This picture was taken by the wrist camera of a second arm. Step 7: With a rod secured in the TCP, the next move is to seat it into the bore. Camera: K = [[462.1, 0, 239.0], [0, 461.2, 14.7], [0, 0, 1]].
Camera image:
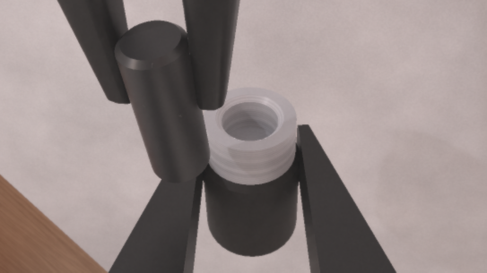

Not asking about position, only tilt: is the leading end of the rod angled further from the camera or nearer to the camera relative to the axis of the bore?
Further

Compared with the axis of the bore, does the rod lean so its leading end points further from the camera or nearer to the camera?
Further

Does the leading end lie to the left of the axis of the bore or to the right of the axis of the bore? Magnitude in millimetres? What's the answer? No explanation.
18.9 mm left

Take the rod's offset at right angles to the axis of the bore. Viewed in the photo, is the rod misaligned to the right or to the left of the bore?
Left

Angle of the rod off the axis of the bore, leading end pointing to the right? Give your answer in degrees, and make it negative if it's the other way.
4

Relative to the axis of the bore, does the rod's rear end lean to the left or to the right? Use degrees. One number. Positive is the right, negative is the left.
-4

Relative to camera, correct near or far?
Far

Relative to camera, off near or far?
Near

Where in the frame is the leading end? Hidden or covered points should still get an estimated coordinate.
[181, 159]

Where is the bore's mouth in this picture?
[249, 116]

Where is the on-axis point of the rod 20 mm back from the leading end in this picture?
[167, 103]

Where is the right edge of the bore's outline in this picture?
[278, 114]

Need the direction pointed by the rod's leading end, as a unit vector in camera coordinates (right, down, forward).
[0.08, 0.79, 0.61]

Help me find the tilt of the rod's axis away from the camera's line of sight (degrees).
37

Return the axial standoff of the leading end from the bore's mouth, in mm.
9.0

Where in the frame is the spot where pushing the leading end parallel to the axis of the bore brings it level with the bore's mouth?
[184, 185]

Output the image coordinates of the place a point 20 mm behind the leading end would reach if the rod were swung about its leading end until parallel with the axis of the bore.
[173, 94]
